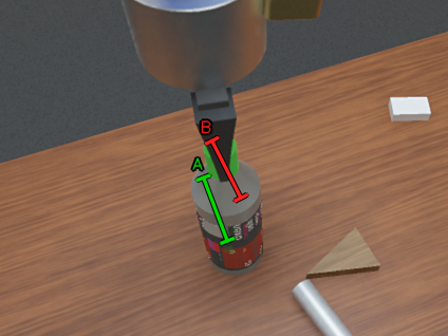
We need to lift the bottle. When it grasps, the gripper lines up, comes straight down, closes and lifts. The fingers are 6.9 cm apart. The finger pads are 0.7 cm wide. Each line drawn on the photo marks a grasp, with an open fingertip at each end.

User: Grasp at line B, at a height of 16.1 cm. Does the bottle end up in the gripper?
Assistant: Yes
